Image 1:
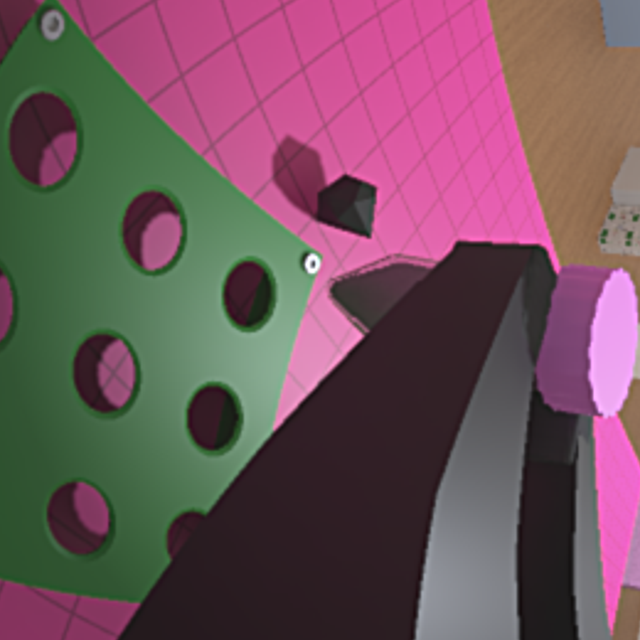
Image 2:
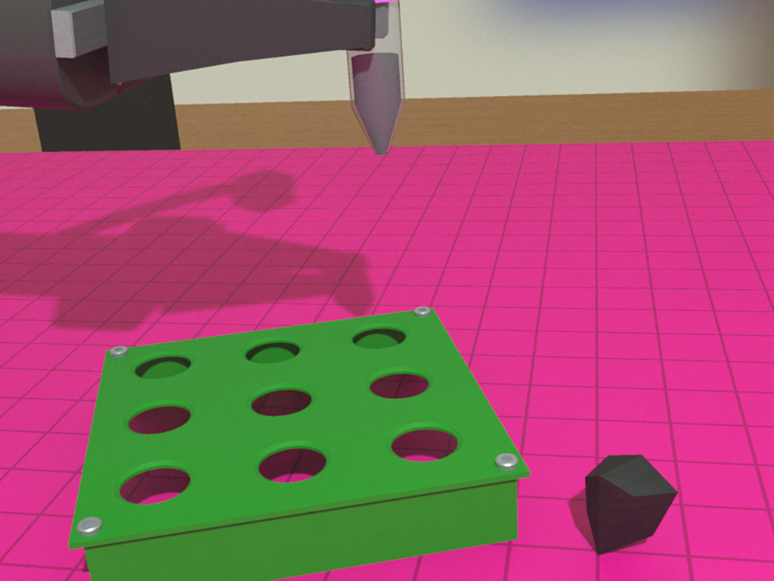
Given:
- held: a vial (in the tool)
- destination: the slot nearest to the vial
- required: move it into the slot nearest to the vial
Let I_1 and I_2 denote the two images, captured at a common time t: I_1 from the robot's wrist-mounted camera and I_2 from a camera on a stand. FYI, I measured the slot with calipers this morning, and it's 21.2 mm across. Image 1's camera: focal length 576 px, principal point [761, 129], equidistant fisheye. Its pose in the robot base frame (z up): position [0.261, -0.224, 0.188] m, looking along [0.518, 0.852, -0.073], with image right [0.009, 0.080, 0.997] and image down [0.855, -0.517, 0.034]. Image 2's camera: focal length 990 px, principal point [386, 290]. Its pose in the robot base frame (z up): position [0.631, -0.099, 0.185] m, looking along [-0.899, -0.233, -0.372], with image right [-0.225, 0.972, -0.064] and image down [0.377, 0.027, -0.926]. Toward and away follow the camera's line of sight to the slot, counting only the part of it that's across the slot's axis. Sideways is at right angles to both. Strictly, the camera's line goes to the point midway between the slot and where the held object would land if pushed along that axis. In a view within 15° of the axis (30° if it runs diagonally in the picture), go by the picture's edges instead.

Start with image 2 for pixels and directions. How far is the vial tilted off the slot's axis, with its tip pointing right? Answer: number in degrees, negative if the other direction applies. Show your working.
Tip at [381, 153]
30 mm back along its center line: [375, 59]
If it were straight, that would be at [375, 59]
The difference has a component of 0.2 px left
At about 3.2 px/mm, that's 0.2 / 3.2 = 0.1 mm
Its tail end leans asin(0.1 / 30) = 0° that way
=> 0

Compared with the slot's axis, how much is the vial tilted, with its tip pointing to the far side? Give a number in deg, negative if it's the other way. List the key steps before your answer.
If it were straight, the vial would be seen about 76° from end-on
It's seen about 76° from end-on
Its tail end leans 76 - 76 = 0°
=> 0

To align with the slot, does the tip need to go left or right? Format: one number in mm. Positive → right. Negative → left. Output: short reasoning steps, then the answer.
Tip at [381, 153], slot at [399, 382]
Gap along the axis ≈ 82.3 mm
Pushed straight in, it lands at [396, 380]
Its miss has a component of 2.1 px left
Scale that way ≈ 2.83 px/mm
Offset = 2.1 / 2.83 = 0.7 mm
=> 0.7
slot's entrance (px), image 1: [154, 230]
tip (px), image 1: [334, 289]
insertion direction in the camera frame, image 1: [-1.00, -0.03, 0.07]
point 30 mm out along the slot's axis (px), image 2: [393, 304]
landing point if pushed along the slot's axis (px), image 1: [149, 229]
